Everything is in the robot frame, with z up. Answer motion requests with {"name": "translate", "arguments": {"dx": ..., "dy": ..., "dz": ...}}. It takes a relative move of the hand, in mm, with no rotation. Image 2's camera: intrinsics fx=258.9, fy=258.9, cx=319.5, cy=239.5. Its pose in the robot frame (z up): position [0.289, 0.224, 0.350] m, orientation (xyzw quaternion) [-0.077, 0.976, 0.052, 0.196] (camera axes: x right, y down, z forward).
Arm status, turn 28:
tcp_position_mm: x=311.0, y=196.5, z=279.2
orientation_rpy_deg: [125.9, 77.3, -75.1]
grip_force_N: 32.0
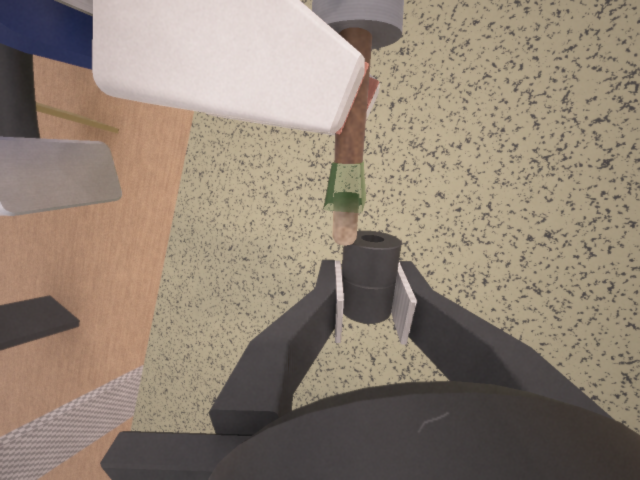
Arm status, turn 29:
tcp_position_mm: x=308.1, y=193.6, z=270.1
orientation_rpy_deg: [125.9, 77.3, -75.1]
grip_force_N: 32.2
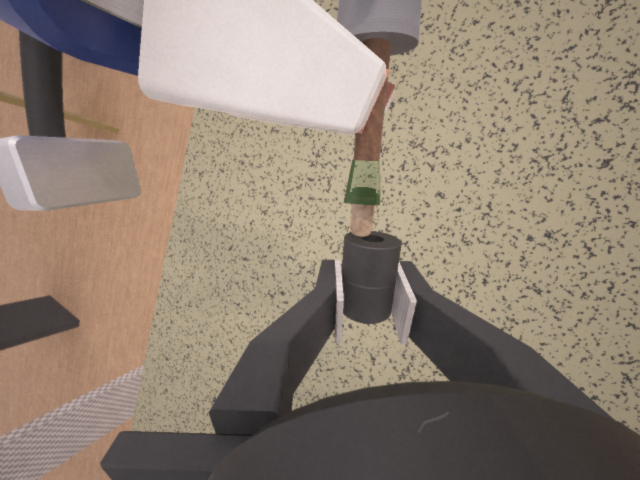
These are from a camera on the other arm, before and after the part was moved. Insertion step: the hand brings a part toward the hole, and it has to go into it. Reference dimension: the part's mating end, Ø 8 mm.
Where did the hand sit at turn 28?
x=311.0, y=196.5, z=279.2
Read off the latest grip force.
32.2 N
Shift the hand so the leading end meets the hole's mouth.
{"name": "translate", "arguments": {"dx": -4.4, "dy": 1.2, "dz": -0.4}}
